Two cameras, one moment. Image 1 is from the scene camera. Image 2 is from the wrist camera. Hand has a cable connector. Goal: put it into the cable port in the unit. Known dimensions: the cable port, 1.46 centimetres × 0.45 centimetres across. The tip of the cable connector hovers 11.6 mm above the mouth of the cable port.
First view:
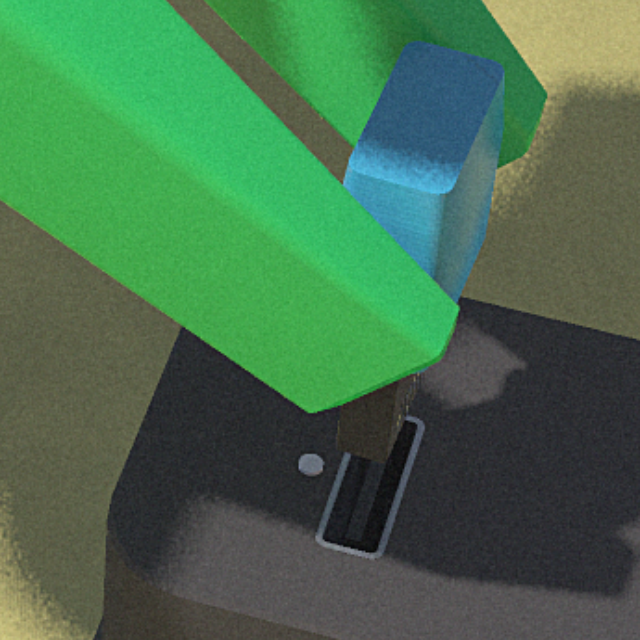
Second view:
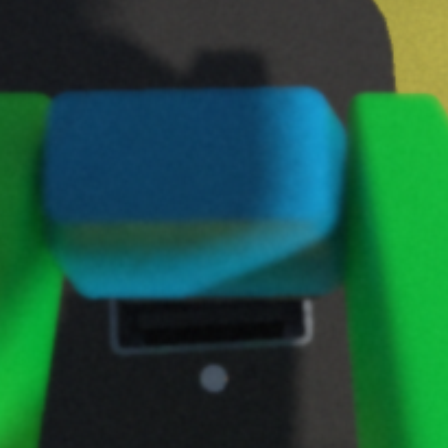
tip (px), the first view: (386, 396)
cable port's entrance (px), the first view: (371, 481)
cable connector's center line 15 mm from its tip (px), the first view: (407, 255)
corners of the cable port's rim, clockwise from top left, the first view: (366, 410), (419, 423), (375, 555), (321, 541)
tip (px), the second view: (221, 273)
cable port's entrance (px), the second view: (210, 315)
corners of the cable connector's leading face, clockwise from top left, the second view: (122, 247), (320, 244), (321, 300), (121, 302)
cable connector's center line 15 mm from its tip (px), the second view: (204, 219)
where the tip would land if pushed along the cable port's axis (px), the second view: (225, 308)
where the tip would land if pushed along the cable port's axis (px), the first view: (373, 493)
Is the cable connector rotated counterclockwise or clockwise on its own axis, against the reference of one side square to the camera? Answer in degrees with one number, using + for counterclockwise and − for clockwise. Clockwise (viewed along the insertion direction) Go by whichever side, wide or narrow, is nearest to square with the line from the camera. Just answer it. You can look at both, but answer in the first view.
-11
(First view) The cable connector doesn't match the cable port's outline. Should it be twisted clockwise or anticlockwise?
anticlockwise
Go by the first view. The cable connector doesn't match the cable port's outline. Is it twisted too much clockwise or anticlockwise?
clockwise
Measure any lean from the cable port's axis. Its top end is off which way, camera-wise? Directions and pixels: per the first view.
Away from the camera.
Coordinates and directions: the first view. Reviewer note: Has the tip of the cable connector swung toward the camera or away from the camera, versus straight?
The tip has swung 2° toward the camera.
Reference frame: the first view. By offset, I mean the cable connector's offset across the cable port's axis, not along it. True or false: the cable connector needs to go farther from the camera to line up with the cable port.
True
